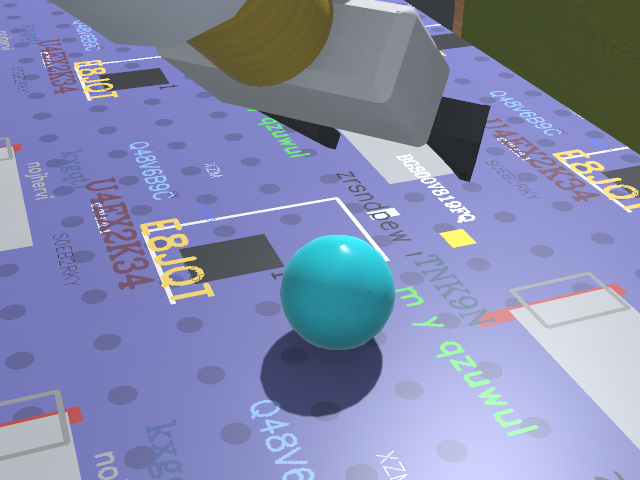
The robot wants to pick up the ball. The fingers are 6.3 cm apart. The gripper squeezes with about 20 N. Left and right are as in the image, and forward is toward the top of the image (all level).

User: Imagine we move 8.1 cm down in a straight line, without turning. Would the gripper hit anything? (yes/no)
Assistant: no
